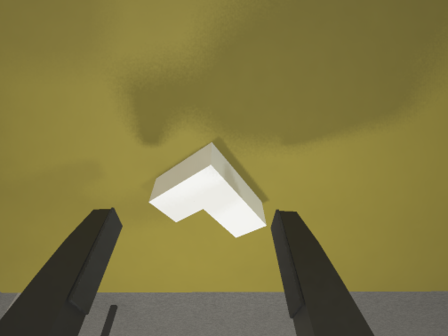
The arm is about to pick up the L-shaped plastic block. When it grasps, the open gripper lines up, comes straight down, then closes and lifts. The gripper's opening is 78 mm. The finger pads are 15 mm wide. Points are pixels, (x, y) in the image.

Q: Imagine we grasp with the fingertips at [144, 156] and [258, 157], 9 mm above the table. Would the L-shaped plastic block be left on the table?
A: Yes
